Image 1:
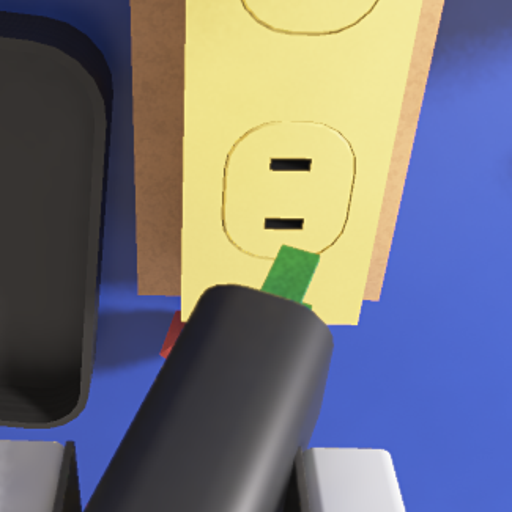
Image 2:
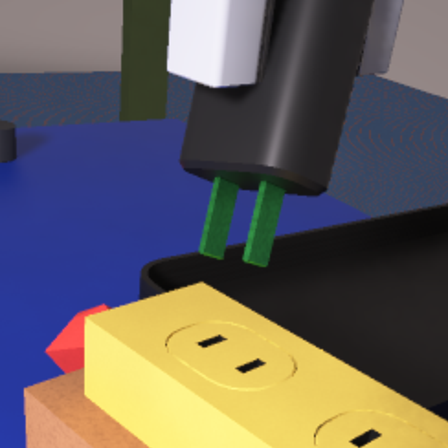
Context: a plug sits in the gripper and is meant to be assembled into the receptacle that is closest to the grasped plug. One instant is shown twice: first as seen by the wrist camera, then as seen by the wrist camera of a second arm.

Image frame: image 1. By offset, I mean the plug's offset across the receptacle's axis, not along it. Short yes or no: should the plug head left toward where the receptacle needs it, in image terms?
No

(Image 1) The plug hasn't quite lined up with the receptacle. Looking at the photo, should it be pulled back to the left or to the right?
It should be pulled back to the right.

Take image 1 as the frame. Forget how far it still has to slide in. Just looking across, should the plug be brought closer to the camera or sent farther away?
closer

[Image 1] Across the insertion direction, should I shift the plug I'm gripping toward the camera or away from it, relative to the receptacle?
I should shift it toward the camera.

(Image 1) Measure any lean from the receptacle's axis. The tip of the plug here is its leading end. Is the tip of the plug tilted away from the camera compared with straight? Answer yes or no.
no

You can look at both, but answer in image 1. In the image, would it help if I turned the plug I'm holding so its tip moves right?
No

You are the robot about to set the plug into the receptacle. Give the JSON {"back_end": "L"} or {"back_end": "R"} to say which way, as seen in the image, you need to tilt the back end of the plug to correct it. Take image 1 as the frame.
{"back_end": "R"}
